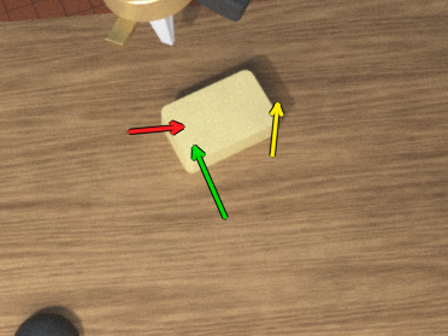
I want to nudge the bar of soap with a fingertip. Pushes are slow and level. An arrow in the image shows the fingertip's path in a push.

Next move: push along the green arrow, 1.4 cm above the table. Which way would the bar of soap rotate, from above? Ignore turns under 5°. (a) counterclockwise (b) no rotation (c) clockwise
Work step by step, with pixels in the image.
The push goes from [225, 217] to [194, 147].
In the image, it goes mostly up.
The center of mass is at [219, 121].
The push's line passes left of the center of mass.
Pushing up, left of the center of mass, turns it clockwise.
Answer: c
